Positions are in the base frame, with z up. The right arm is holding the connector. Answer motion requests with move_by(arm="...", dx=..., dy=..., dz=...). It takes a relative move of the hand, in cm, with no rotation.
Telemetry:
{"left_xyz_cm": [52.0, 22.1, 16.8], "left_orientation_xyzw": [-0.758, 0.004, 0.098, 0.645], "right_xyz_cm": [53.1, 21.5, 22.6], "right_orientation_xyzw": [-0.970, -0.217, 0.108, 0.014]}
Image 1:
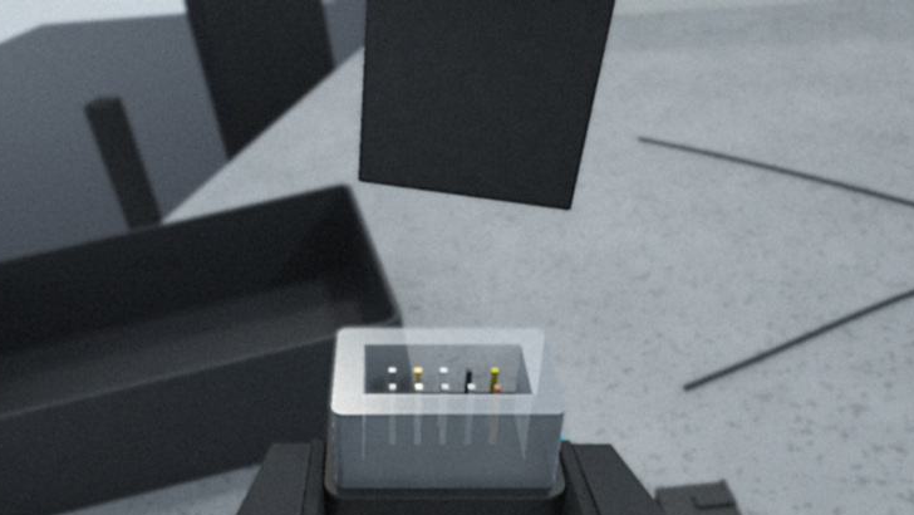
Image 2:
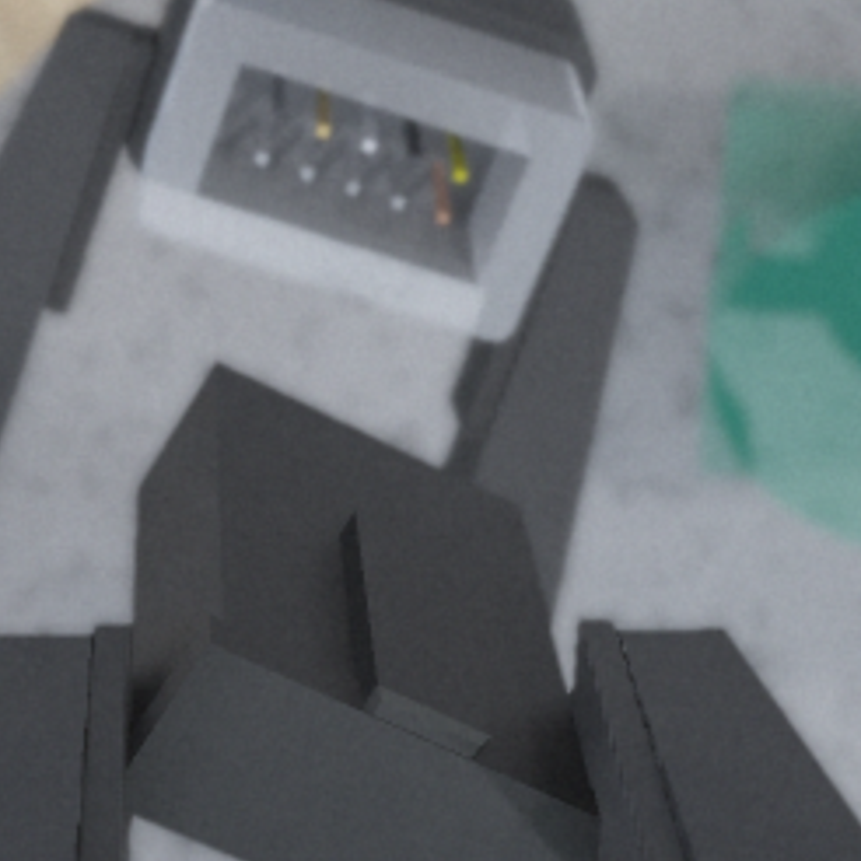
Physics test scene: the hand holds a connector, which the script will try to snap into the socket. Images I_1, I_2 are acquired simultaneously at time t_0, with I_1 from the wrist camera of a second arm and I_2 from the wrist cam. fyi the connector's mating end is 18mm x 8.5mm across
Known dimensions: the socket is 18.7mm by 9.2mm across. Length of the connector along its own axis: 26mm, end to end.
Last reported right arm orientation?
[-0.970, -0.217, 0.108, 0.014]
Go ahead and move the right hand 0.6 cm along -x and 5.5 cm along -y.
move_by(arm="right", dx=-0.6, dy=-5.5, dz=0.0)
